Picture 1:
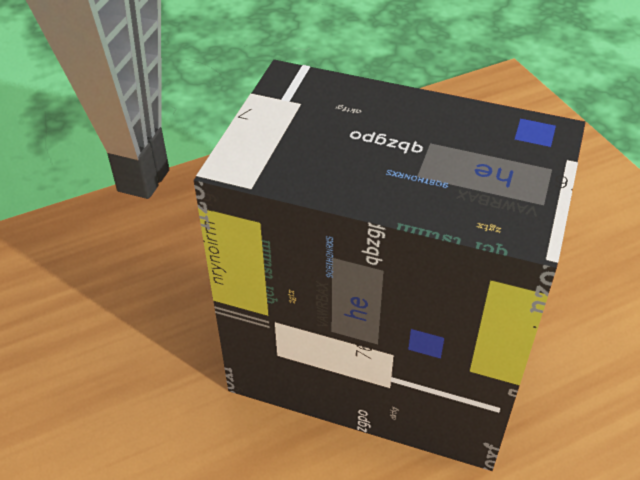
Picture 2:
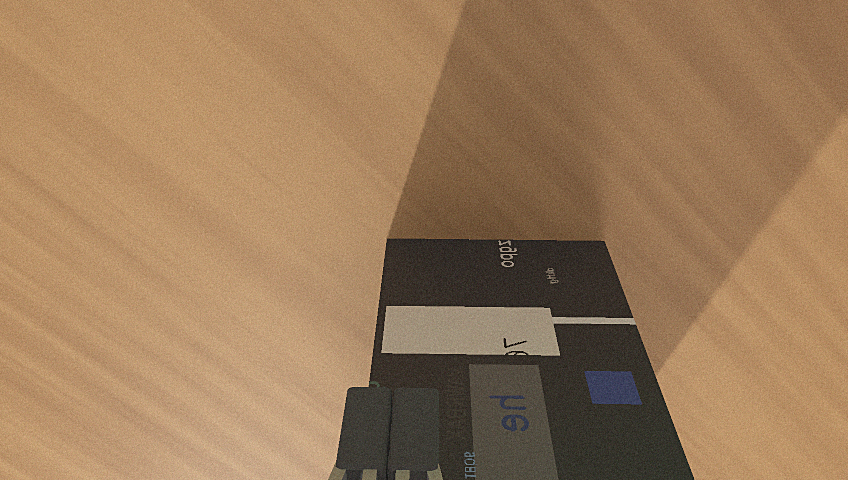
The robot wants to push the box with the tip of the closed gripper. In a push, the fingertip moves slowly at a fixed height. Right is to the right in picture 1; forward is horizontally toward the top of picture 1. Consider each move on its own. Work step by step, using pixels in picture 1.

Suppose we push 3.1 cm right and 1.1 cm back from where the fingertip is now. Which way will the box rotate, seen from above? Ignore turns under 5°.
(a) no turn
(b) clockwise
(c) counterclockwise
Center of mass: (386, 271)
Path: (143, 180) to (257, 208)
Looking along the push, its line passes 2.1 cm right of the center of mass.
Pushing on the right turns it counterclockwise.
Answer: c

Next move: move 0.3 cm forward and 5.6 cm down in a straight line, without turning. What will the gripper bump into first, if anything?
Path of the gripper's tip: (143, 180) to (174, 300)
Height above the table: 8.5 cm to 2.9 cm
Nothing is in the way.
Answer: Nothing

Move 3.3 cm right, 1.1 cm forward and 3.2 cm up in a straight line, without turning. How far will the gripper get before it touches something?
Path of the gripper's tip: (143, 180) to (259, 57)
Height above the table: 8.5 cm to 11.6 cm
Nothing is in the way.
Answer: All the way
